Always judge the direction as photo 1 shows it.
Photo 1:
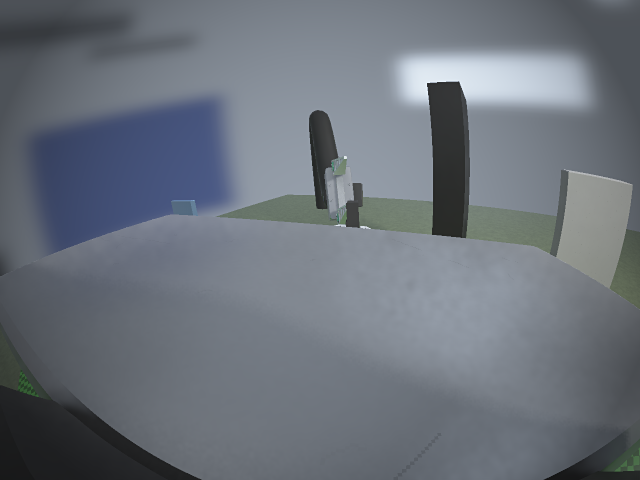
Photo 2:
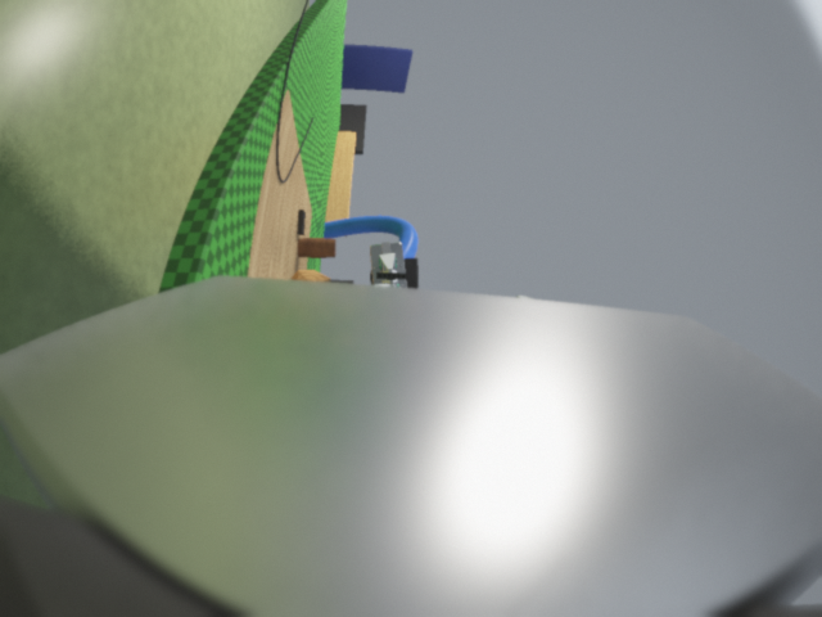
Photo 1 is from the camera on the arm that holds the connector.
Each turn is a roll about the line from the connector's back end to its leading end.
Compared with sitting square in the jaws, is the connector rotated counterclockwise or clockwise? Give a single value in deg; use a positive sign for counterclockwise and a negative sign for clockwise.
8
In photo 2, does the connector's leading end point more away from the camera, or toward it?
toward
